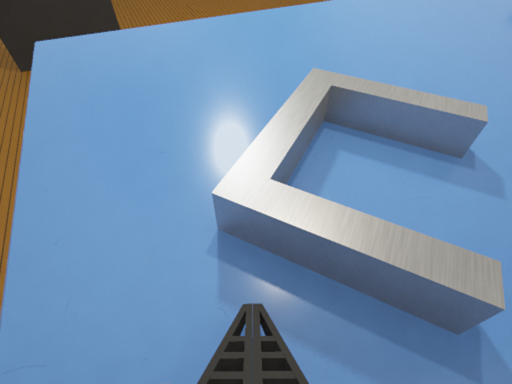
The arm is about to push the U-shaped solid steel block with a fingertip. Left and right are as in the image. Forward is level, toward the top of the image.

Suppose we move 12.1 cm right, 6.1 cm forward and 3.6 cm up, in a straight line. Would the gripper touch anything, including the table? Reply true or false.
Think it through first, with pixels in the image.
Path of the gripper's tip: (252, 308) to (488, 162)
Height above the table: 0.8 cm to 4.4 cm
After 4.2 cm, a finger hits the U-shaped solid steel block at (337, 257).
Answer: true

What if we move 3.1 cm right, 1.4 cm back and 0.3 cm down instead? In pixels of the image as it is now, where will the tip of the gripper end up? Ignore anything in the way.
(323, 344)
